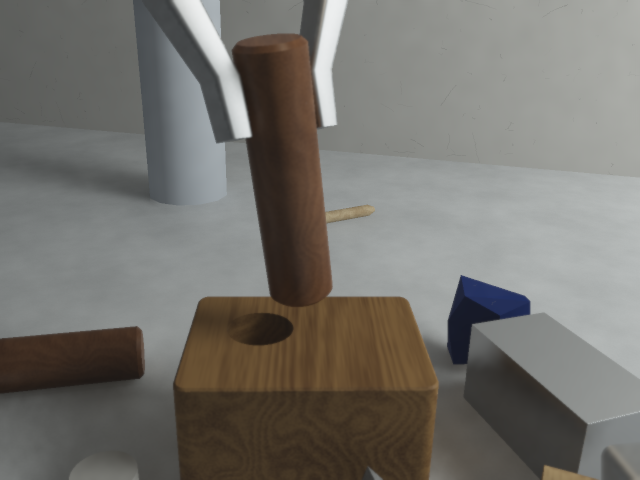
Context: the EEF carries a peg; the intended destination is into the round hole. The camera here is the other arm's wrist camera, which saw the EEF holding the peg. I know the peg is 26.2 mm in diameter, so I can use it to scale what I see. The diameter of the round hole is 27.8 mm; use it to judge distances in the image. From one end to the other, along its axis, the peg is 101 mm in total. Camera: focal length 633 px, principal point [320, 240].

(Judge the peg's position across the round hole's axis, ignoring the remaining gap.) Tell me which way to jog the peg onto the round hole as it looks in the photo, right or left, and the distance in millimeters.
Left, 17 millimeters

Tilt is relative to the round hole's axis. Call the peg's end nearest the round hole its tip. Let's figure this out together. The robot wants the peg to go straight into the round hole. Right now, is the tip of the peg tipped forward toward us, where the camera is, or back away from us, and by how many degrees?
Back away from us, 5 degrees.

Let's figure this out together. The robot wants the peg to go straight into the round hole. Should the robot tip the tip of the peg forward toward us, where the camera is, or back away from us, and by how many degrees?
Forward toward us, 5 degrees.

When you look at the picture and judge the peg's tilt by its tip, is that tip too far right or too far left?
The tip is too far right.

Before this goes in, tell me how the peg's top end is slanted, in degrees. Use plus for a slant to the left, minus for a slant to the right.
+7°

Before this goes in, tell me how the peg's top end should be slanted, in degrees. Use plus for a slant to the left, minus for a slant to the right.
-7°
